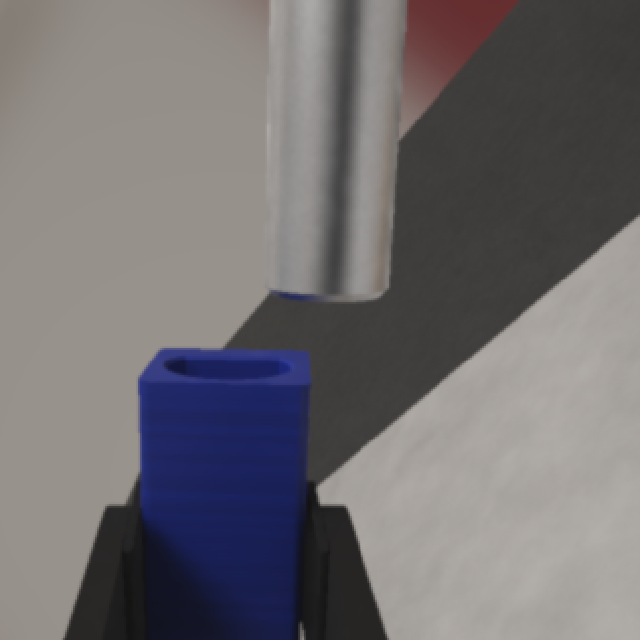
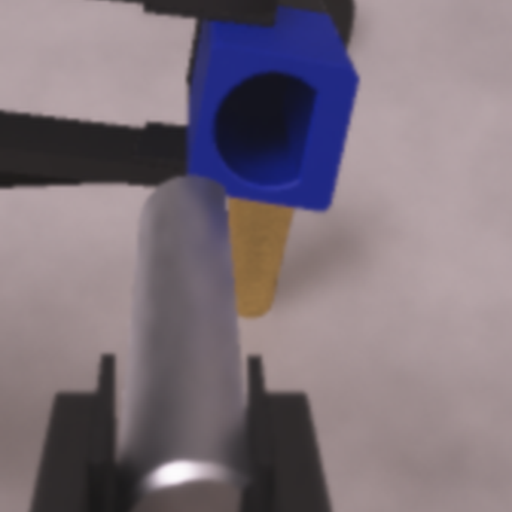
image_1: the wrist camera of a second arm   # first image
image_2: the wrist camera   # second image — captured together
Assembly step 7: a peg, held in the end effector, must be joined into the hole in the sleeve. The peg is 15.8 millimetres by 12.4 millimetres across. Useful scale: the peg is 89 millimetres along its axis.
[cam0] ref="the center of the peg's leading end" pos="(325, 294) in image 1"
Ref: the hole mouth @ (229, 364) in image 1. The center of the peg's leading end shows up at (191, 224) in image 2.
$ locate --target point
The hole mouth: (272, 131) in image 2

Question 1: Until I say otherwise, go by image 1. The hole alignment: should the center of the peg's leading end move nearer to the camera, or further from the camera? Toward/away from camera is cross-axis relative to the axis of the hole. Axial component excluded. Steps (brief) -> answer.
Image 1: tip at (325, 294), hole at (229, 364)
Image 2: tip at (191, 224), hole at (272, 131)
Let g be the gap along the axis, d the offset away from image 1's camera, and s the offset to the right in image 1
s ≈ 12.8 mm
In image 1 it looks 9.0 mm out along the axis: 0.98 g + 0.21 d - 0.01 s = 9.0
In image 2 it looks -14.8 mm across the axis (right is positive): 0.93 d - 0.37 s = -14.8
Solving: g = 11.6 mm, d = -10.8 mm
=> Further
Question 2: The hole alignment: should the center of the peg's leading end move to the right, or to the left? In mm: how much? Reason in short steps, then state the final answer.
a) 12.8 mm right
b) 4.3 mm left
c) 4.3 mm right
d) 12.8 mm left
Tip at (325, 294), hole at (229, 364)
Gap along the axis ≈ 11.7 mm
Pushed straight in, it lands at (321, 384)
Its miss has a component of 92.7 px to the right
Scale that way ≈ 7.25 px/mm
Offset = 92.7 / 7.25 = 12.8 mm
=> d
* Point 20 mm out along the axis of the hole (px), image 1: (230, 220)
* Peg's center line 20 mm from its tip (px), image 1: (332, 126)
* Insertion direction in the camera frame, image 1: [-0.01, 0.94, 0.33]
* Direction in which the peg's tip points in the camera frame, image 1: [-0.01, 0.94, 0.33]
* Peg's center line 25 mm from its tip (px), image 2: (192, 285)
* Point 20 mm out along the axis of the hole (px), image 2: (280, 169)
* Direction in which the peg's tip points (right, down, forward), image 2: [-0.01, -0.42, 0.91]
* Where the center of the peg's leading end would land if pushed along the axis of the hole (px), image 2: (190, 199)
